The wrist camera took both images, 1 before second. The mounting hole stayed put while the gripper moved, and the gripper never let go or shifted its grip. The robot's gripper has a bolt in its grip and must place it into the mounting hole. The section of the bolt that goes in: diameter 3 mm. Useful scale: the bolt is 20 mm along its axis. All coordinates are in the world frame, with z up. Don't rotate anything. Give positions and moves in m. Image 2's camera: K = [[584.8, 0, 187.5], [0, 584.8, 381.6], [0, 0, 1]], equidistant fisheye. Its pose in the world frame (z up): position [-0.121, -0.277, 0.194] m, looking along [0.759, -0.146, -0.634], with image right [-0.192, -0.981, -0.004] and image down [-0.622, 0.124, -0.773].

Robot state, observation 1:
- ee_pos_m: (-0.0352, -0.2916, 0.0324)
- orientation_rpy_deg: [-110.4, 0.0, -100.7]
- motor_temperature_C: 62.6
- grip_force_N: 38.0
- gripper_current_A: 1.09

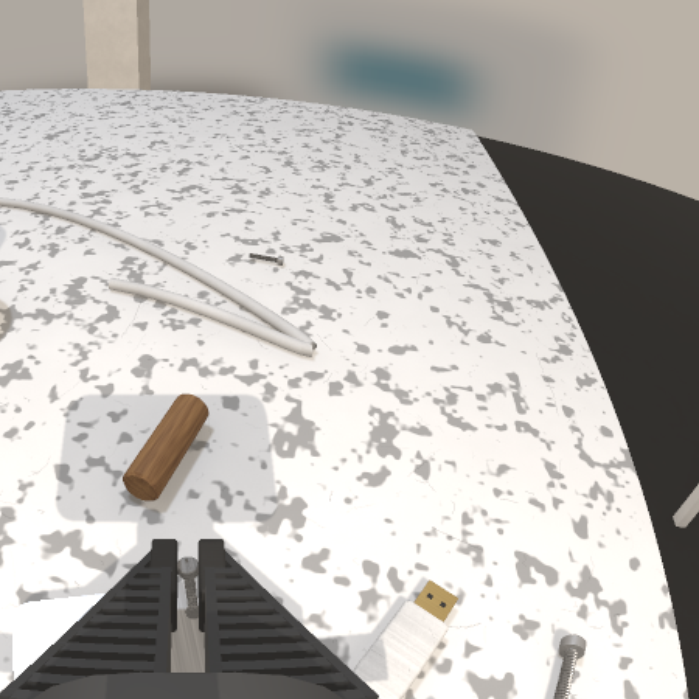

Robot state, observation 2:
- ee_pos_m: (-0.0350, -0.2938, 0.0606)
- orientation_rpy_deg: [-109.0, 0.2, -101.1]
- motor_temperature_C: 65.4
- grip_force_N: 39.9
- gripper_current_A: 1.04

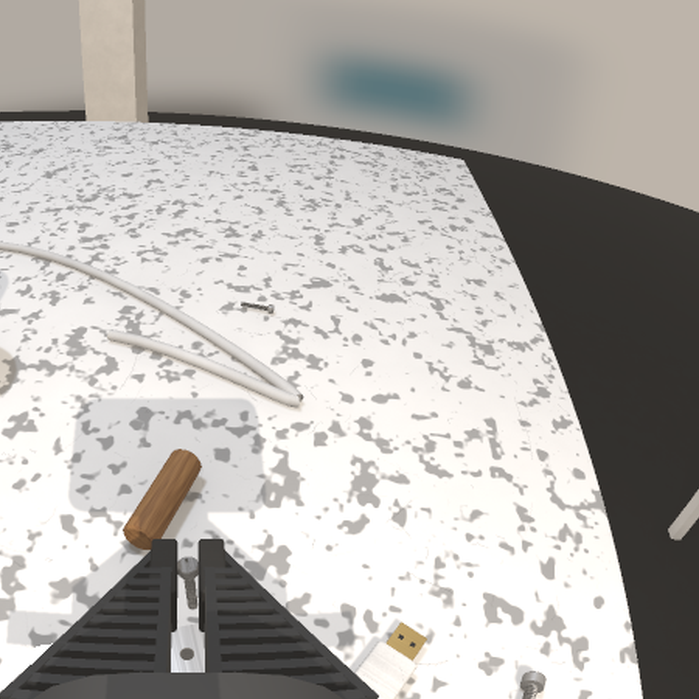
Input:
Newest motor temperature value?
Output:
65.4 C
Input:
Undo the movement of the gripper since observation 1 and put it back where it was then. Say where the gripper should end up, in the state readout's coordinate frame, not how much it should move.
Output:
(-0.0352, -0.2916, 0.0324)
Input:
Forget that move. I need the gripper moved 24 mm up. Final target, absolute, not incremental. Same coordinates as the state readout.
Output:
(-0.0350, -0.2938, 0.0846)
